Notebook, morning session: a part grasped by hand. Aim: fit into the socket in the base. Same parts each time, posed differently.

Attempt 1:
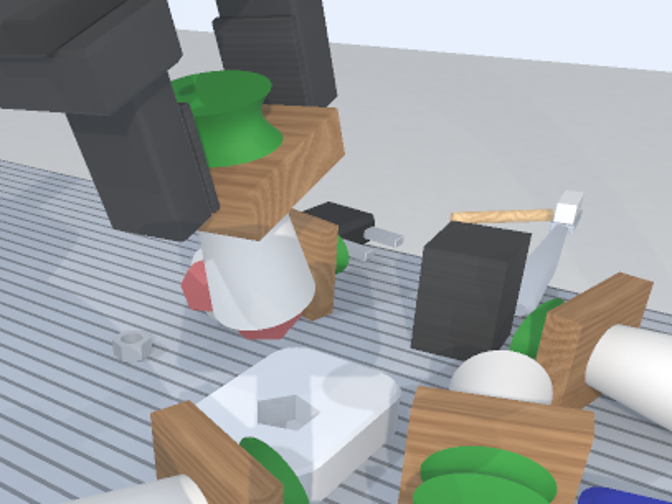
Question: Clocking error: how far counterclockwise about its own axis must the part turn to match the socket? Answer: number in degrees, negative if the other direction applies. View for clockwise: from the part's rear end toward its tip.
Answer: 0
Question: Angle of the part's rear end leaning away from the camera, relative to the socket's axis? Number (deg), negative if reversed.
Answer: -11
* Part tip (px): [270, 323]
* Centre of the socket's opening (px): [286, 412]

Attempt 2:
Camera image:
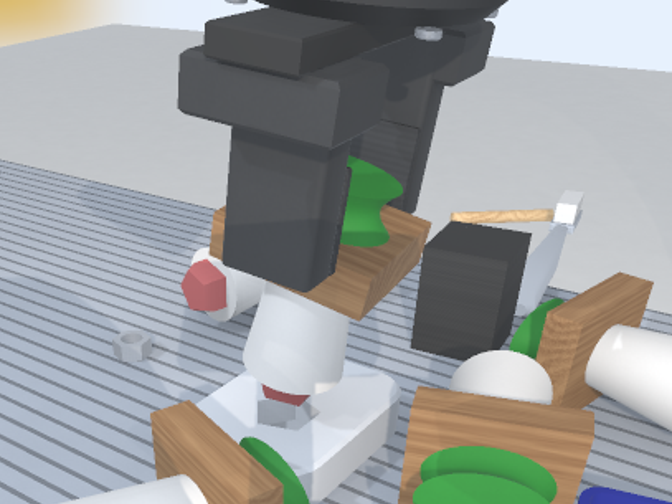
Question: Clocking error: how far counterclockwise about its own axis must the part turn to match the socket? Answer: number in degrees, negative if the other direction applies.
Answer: -6
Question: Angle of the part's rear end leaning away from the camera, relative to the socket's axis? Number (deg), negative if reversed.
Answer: -7
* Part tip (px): [287, 387]
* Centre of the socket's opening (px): [286, 412]

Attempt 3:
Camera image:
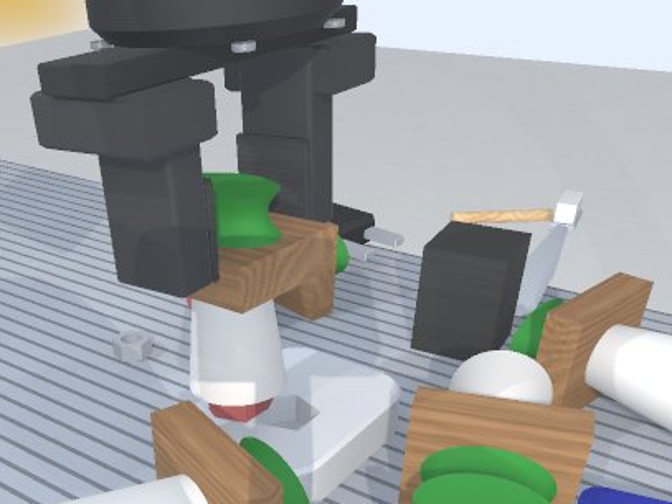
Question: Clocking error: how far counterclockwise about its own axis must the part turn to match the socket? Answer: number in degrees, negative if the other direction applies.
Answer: +5
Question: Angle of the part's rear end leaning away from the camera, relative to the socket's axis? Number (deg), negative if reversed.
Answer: +2
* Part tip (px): [240, 408]
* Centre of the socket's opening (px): [286, 412]

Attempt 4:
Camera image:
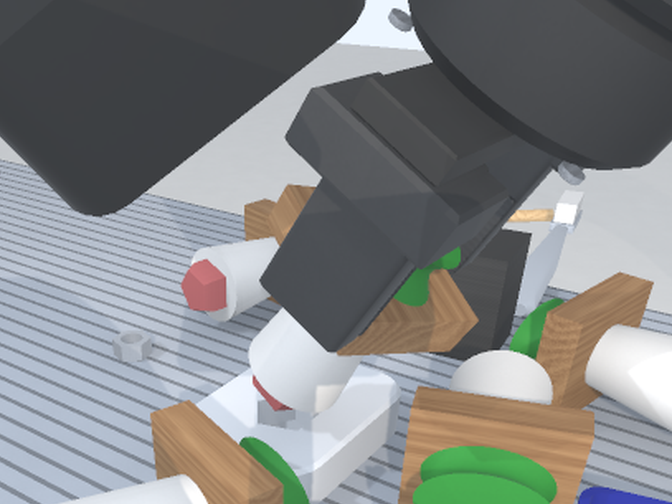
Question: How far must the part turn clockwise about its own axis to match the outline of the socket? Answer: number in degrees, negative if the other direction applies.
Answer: -24
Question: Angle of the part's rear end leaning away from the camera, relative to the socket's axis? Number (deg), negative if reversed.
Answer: -16
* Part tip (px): [279, 390]
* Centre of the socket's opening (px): [286, 412]

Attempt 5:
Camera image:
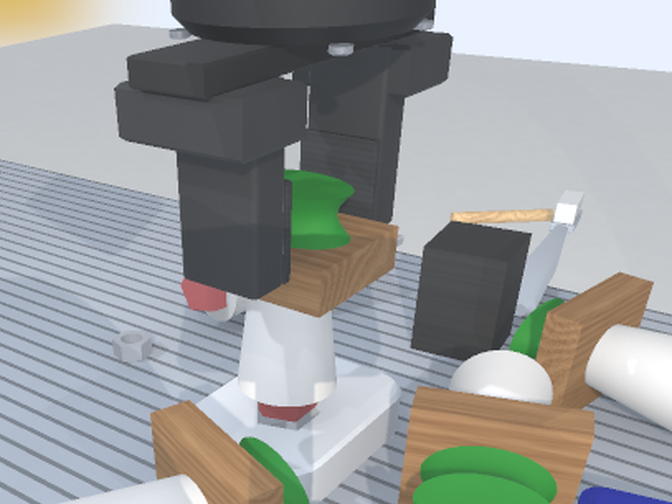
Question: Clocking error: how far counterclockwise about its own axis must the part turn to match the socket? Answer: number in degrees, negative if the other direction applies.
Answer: 0
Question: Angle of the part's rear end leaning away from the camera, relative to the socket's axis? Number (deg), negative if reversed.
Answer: 0
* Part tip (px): [286, 407]
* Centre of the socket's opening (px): [286, 412]

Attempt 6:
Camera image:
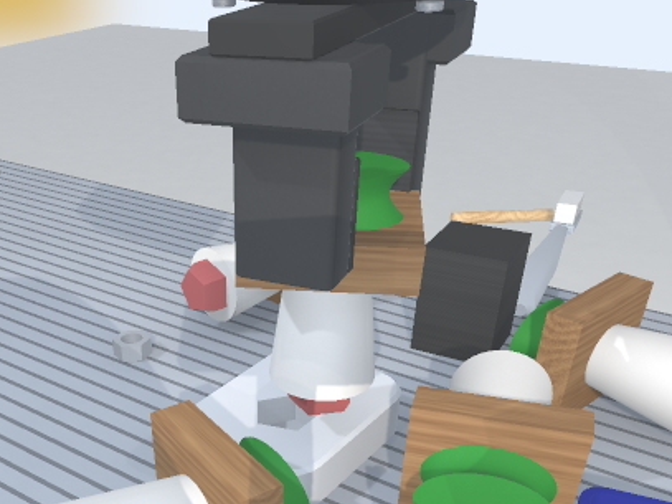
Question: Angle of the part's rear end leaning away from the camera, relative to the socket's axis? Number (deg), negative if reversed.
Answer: -2
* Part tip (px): [319, 399]
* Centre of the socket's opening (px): [286, 412]

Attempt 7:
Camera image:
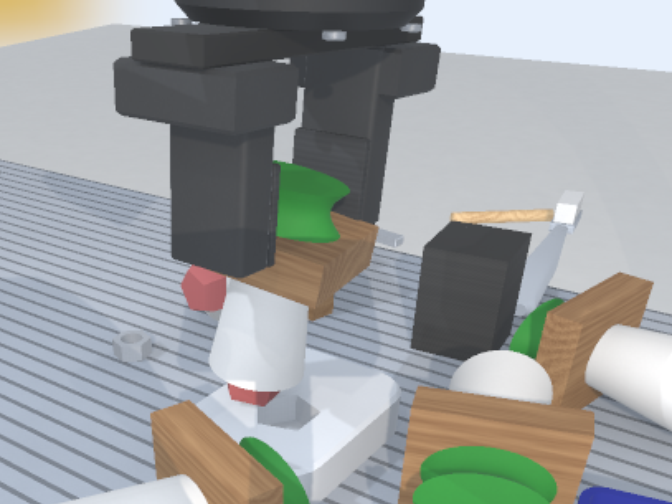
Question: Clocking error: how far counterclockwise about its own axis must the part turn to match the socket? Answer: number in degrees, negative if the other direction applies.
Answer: -8
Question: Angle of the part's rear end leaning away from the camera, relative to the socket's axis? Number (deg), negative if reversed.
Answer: -1
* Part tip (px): [252, 391]
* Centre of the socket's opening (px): [286, 412]
